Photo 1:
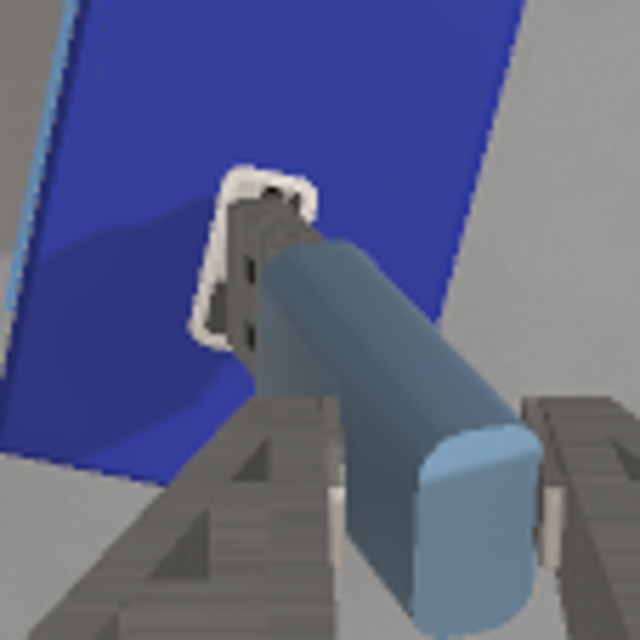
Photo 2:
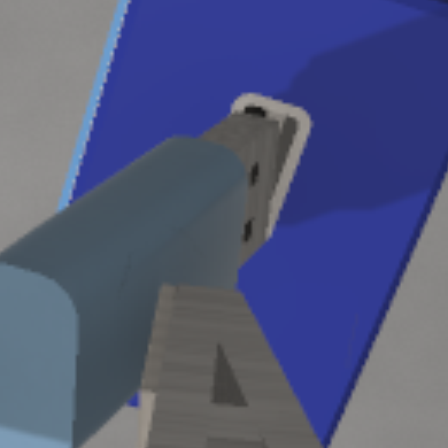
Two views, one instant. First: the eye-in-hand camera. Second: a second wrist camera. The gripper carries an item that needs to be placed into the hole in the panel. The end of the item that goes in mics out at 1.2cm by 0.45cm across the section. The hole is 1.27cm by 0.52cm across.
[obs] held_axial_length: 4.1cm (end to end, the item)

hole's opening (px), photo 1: (253, 262)
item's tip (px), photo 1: (253, 268)
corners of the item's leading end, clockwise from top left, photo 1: (226, 199), (283, 192), (280, 335), (225, 343)
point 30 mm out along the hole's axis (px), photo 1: (250, 420)
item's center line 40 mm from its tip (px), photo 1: (469, 525)
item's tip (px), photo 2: (251, 177)
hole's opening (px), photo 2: (252, 171)
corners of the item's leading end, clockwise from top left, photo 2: (234, 109), (281, 120), (267, 242), (222, 231)
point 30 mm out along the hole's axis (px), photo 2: (234, 351)
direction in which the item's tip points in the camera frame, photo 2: [0.37, -0.26, 0.89]
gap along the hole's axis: 1.3 mm
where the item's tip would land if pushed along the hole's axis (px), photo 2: (251, 171)
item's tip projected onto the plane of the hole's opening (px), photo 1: (253, 263)

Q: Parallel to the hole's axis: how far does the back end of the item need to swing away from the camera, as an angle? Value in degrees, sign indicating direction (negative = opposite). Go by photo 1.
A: -5

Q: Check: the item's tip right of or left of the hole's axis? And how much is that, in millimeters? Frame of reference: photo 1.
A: right, 0.1 mm

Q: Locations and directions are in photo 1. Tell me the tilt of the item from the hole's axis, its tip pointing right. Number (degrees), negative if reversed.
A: -20

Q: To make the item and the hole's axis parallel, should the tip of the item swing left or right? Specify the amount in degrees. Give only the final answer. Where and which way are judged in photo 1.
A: right, 20°

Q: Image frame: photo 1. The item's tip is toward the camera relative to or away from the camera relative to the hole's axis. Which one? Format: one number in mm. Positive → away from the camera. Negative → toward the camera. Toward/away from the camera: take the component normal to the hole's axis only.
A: 0.0

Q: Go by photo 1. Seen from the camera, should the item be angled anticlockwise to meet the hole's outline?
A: No

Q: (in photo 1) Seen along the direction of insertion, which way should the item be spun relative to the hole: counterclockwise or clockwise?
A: It should be spun clockwise.

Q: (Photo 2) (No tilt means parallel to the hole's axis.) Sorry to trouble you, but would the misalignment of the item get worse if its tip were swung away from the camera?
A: Yes

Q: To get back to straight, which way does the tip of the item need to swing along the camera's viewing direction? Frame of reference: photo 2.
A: Toward the camera

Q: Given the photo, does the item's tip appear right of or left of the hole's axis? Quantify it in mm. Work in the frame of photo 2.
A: left, 0.1 mm
